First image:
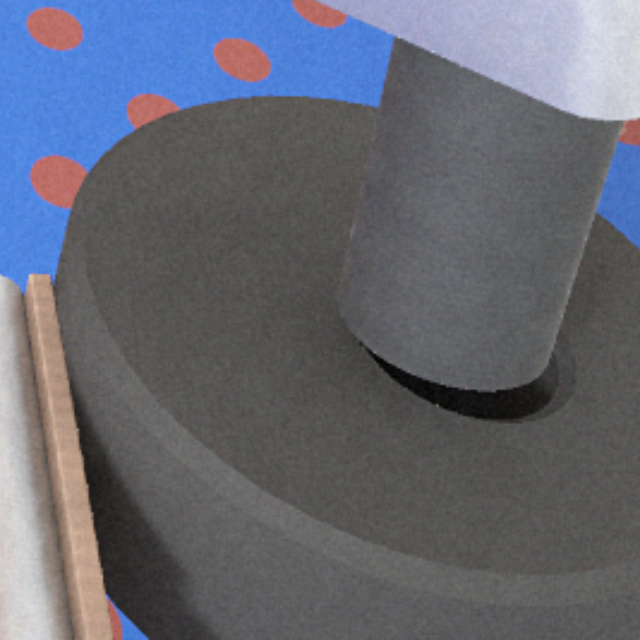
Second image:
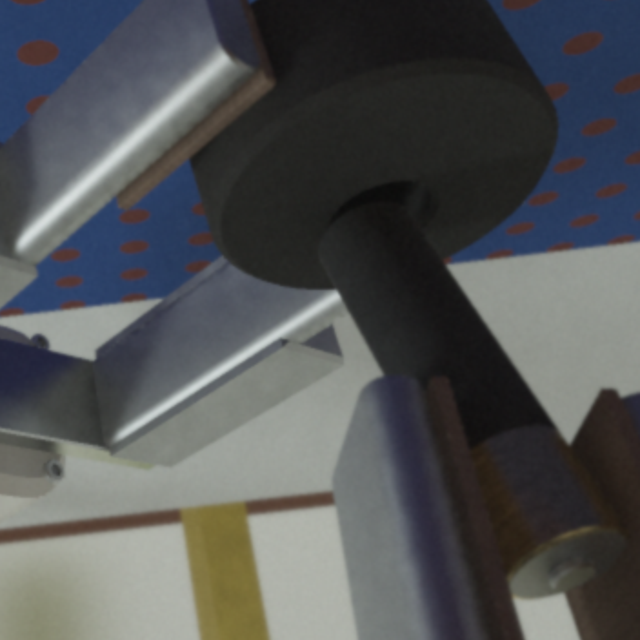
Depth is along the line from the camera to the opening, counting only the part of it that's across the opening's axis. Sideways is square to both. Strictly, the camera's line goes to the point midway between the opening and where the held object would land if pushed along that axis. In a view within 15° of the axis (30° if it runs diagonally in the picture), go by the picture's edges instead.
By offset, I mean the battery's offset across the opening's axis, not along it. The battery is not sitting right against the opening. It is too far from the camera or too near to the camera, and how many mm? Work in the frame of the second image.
Too near to the camera, by 1.8 mm.
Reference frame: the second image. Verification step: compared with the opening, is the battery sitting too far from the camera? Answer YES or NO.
NO
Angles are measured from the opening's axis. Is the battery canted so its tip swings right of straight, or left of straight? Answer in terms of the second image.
Left
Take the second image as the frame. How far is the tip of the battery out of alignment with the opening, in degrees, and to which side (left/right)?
7 degrees, left
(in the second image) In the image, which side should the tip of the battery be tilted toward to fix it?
Right
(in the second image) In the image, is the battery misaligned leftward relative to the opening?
Yes
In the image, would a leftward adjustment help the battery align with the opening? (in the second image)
No
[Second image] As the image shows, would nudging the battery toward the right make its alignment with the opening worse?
No
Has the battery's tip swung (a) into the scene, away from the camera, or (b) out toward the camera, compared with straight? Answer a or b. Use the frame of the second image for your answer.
a
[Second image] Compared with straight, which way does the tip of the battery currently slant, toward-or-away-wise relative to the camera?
Away from the camera
